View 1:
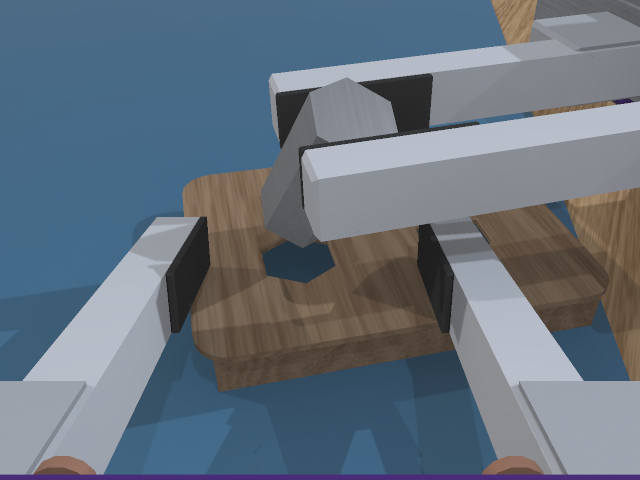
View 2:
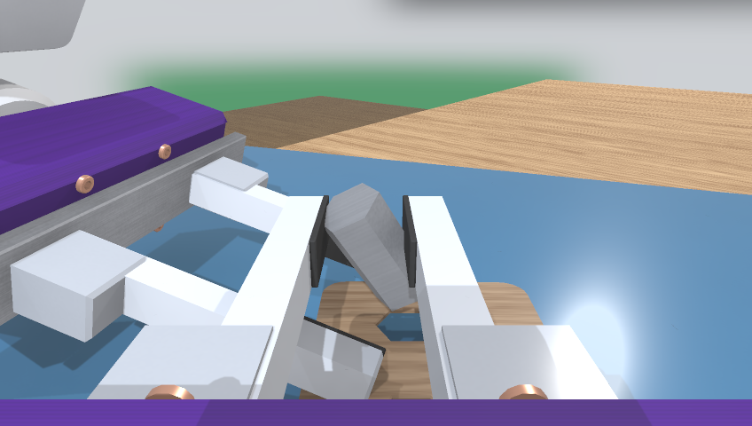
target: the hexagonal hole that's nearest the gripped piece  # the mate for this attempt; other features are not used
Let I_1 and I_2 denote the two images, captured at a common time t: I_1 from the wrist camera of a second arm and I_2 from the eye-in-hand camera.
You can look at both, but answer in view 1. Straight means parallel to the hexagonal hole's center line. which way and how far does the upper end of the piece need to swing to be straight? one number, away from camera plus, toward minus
+26°
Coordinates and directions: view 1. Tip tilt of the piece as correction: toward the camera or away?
As correction, the tip should be tilted 26° toward the camera.
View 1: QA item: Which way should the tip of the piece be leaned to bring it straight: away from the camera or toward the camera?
The tip should be leaned 26° toward the camera.
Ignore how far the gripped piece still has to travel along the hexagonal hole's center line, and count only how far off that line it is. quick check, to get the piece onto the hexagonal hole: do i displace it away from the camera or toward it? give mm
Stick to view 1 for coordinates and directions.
away from the camera, 1.0 mm
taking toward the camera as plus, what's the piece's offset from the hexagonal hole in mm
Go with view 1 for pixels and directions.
+1.0 mm
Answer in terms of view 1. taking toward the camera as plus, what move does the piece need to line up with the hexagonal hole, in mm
-1.0 mm
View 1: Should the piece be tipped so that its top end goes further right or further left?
left
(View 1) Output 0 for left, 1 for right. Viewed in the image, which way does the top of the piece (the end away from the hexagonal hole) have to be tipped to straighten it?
0
